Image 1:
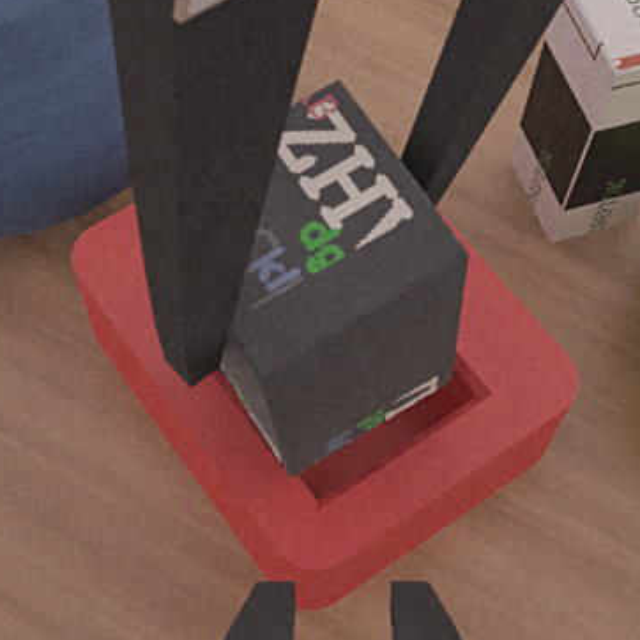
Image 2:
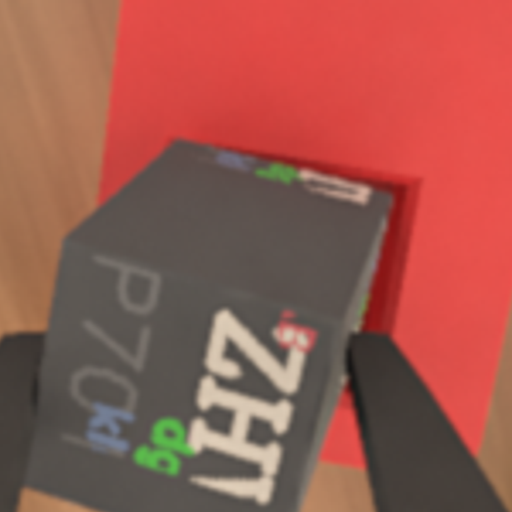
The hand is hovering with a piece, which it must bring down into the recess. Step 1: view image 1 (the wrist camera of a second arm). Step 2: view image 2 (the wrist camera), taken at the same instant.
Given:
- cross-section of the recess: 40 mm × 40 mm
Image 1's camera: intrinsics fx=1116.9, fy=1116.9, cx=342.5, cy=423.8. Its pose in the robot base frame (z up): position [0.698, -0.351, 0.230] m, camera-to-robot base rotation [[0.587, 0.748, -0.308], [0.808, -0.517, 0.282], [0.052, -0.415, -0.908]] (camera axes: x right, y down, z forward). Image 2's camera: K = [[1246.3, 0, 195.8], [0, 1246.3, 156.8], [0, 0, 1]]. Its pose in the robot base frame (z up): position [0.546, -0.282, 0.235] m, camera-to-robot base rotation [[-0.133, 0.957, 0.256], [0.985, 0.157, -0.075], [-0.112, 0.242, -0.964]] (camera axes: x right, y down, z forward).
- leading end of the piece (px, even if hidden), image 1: x=322, y=355
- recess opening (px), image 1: x=341, y=369
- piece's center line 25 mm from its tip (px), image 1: x=314, y=304
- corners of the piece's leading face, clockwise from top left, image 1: x=201, y=331, x=350, y=244, x=446, y=380, x=292, y=474
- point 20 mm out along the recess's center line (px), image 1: x=346, y=319
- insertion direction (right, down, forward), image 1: [-0.05, 0.41, 0.91]
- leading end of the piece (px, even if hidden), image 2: x=261, y=265
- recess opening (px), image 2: x=273, y=278
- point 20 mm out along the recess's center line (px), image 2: x=267, y=320
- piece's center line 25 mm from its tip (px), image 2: x=227, y=319
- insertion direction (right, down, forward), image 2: [0.11, -0.24, 0.96]
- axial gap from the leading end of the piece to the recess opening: 3 mm
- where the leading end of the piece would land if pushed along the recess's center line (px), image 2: x=262, y=259
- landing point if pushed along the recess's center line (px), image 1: x=322, y=363
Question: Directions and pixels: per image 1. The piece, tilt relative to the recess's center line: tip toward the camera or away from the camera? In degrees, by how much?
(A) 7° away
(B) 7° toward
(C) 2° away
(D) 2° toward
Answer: A
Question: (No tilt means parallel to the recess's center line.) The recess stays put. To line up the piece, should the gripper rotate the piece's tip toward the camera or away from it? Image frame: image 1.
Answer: Rotate the tip 7° toward the camera.
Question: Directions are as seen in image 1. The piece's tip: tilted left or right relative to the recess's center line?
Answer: right
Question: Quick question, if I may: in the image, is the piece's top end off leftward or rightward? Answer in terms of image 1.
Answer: It is off 5° leftward.
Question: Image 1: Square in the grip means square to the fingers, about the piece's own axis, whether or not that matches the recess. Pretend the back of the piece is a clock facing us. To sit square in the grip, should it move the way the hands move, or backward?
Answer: It should move backward, 12°.
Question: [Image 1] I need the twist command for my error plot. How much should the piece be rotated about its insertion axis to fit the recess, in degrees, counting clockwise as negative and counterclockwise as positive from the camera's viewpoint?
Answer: 4°
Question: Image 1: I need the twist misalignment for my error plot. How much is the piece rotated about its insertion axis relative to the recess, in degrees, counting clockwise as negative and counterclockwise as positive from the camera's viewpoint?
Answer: -4°
